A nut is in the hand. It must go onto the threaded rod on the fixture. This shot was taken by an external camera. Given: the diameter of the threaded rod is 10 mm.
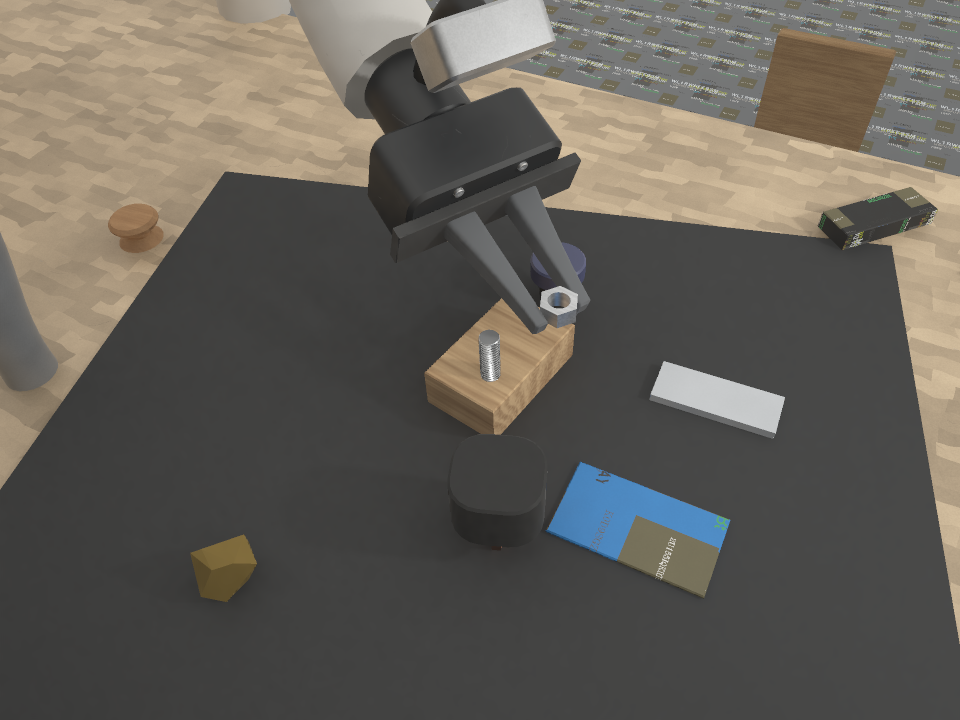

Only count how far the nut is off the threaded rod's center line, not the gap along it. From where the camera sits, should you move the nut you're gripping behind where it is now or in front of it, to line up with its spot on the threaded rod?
In front
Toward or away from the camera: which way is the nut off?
Away from the camera
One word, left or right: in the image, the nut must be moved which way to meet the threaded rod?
left
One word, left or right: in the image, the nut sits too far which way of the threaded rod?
right
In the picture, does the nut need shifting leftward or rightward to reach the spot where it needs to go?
It needs shifting leftward.
